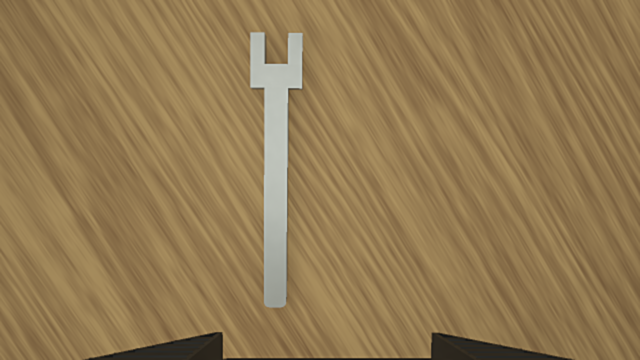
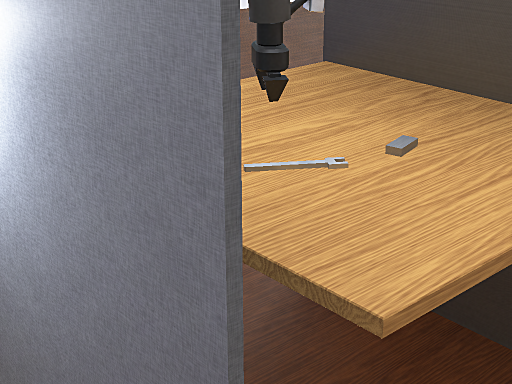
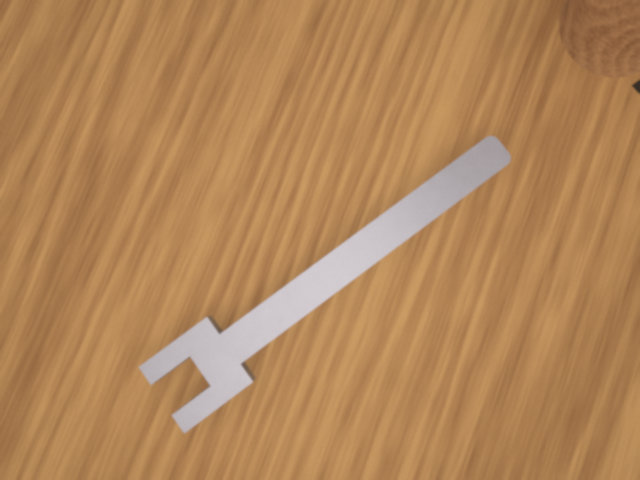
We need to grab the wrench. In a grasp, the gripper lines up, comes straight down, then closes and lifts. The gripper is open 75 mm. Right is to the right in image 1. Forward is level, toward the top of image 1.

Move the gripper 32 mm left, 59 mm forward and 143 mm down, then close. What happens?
It's held firmly, and lifts cleanly.

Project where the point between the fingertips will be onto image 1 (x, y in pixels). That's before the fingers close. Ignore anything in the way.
(275, 167)

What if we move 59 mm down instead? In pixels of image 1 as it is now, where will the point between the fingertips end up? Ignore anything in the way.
(323, 292)

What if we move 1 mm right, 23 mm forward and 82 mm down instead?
(324, 237)

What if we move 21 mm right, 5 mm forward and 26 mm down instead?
(374, 309)
